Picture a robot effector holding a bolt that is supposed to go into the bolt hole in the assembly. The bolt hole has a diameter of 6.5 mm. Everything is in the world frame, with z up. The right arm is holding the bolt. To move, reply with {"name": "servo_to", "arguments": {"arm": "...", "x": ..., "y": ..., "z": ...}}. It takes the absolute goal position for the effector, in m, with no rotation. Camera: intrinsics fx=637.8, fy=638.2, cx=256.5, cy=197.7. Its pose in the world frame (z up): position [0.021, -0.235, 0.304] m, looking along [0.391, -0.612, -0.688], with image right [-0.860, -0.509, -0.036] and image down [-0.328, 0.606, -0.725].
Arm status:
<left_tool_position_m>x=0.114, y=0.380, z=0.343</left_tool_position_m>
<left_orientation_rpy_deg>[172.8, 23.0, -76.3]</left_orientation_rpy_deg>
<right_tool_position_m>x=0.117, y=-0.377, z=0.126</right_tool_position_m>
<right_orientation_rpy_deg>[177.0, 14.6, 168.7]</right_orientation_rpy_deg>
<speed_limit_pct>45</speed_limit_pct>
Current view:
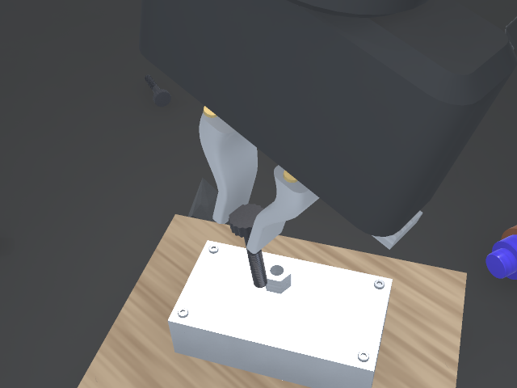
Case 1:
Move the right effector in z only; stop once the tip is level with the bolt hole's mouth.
{"name": "servo_to", "arguments": {"arm": "right", "x": 0.117, "y": -0.377, "z": 0.102}}
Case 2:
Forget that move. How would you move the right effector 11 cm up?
{"name": "servo_to", "arguments": {"arm": "right", "x": 0.117, "y": -0.377, "z": 0.236}}
